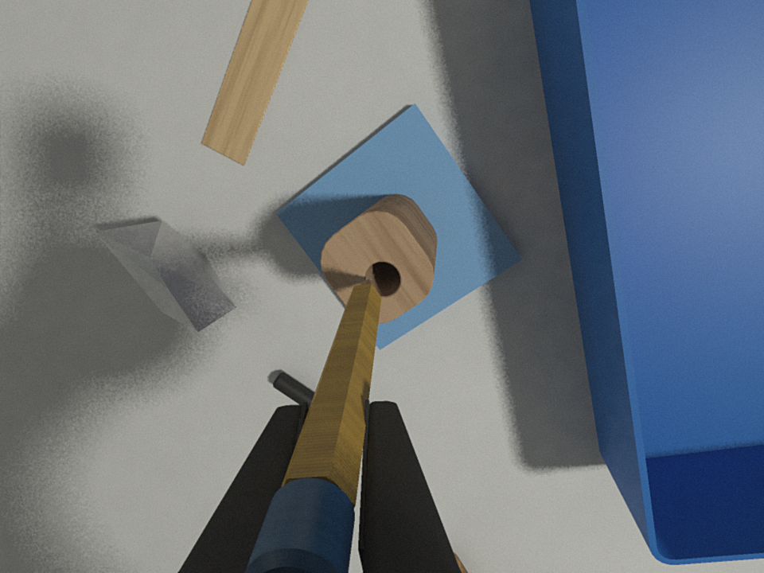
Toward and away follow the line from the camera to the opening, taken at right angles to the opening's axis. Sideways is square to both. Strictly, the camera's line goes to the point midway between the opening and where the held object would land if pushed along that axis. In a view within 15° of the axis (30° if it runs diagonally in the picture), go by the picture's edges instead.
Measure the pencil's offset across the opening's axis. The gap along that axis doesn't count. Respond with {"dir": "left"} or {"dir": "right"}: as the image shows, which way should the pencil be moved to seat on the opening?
{"dir": "right"}
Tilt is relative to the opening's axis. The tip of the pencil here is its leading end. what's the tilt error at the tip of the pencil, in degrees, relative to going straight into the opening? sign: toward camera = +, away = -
-3°
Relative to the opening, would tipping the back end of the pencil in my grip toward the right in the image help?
No
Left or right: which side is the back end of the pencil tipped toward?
Right
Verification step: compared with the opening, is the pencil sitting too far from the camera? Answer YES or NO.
YES
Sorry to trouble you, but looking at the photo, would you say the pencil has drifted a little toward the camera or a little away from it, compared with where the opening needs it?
away
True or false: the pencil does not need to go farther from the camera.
True
